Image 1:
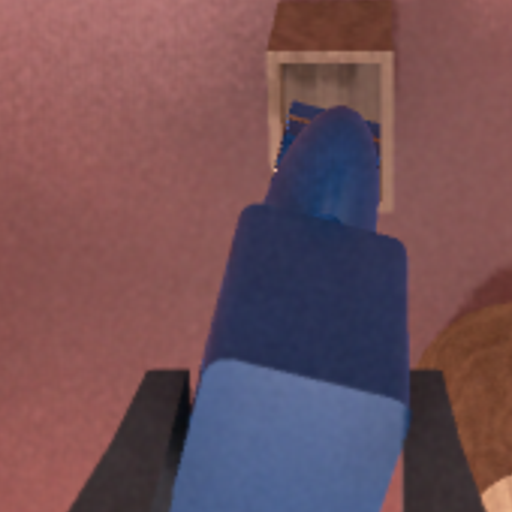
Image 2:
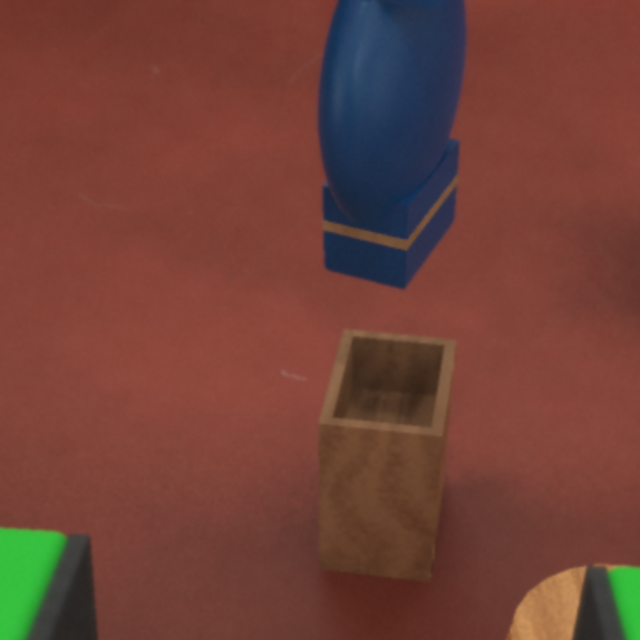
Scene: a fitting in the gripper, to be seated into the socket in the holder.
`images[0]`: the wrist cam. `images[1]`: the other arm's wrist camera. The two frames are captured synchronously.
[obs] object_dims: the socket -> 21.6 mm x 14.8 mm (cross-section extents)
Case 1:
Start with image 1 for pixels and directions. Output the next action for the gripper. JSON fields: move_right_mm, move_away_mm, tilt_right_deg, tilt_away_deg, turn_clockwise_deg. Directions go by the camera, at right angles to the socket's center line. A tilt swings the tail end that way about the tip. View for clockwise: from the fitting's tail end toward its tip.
{"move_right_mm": 1.2, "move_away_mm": 1.7, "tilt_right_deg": 0, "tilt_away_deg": -2, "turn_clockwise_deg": -16}
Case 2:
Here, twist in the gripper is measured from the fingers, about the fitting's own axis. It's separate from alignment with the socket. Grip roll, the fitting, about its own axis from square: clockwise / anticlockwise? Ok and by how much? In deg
Clockwise, 16°
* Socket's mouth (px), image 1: (331, 134)
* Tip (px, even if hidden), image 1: (319, 173)
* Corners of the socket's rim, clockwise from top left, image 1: (278, 63), (380, 63), (381, 201), (283, 201)
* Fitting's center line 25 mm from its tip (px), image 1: (309, 253)
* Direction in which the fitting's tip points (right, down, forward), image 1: [0.00, -0.46, 0.89]
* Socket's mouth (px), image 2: (390, 380)
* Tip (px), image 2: (390, 247)
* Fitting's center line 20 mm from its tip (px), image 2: (394, 112)
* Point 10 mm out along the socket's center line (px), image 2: (393, 324)
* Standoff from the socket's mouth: 2.16 cm
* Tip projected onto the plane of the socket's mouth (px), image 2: (385, 372)
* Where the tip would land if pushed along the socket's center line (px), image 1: (324, 122)
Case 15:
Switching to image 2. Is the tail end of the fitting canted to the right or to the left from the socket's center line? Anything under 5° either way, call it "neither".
neither
